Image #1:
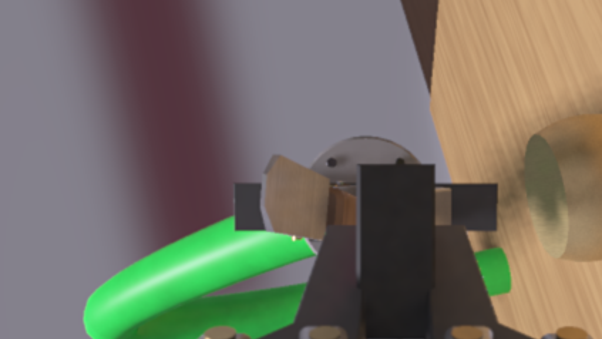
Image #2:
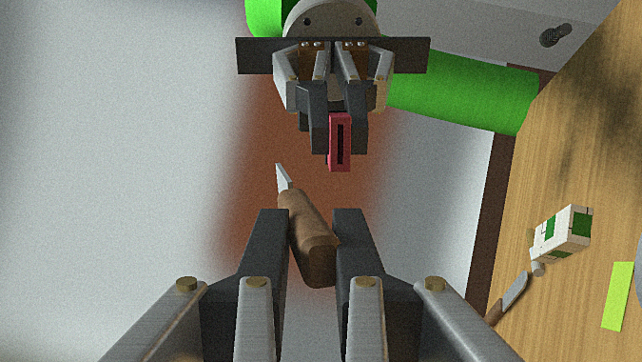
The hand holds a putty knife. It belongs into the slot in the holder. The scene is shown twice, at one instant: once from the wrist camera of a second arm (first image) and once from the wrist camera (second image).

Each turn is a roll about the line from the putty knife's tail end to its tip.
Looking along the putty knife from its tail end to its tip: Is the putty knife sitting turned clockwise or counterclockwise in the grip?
counterclockwise

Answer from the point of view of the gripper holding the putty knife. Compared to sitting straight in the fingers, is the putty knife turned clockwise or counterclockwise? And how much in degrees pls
counterclockwise, 5°

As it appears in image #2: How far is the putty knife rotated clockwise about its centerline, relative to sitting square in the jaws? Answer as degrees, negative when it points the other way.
-5
